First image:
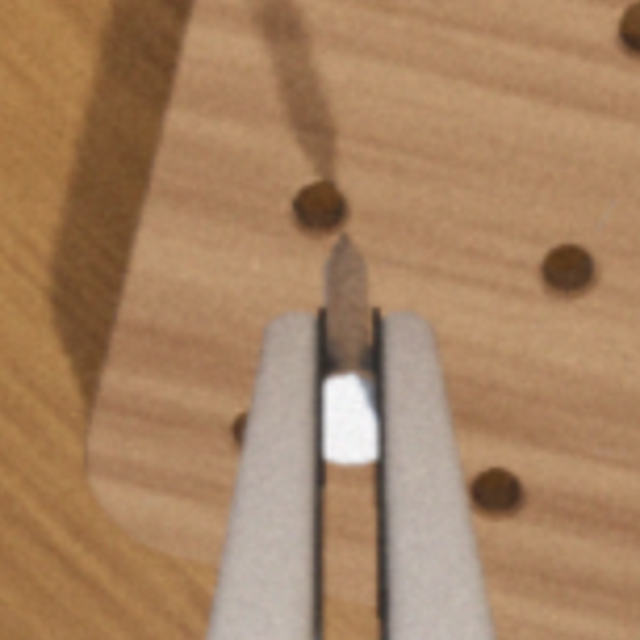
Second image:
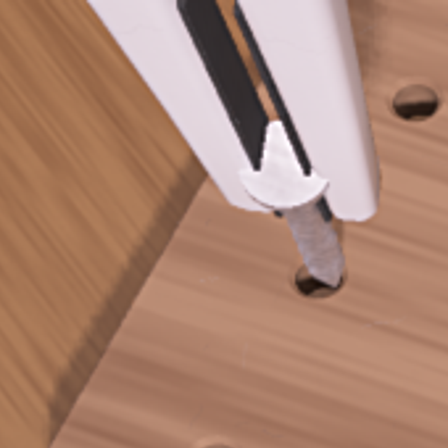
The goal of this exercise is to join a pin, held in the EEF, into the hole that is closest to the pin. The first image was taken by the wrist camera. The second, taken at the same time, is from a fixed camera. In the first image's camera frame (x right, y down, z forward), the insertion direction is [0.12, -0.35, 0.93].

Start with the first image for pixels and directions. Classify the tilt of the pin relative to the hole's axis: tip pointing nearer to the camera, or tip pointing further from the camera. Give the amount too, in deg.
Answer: 12 degrees nearer
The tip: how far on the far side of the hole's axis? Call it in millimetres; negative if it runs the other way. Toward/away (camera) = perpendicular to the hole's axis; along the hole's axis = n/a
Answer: 1.7
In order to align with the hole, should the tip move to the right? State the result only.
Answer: no
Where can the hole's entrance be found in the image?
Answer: (319, 208)
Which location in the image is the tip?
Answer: (344, 233)
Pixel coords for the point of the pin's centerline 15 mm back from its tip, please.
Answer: (348, 335)
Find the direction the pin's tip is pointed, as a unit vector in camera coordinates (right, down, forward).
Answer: [0.08, -0.53, 0.84]
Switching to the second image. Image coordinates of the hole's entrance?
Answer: (318, 274)
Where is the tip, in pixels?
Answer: (335, 284)
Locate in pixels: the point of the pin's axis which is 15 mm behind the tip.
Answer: (307, 217)
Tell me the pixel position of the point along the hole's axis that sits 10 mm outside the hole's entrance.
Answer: (301, 210)
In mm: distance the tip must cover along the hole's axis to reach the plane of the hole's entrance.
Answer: 1.4 mm
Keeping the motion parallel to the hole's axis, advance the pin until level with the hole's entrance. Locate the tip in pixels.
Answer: (337, 292)
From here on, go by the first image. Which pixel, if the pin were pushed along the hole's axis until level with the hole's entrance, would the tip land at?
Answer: (344, 227)
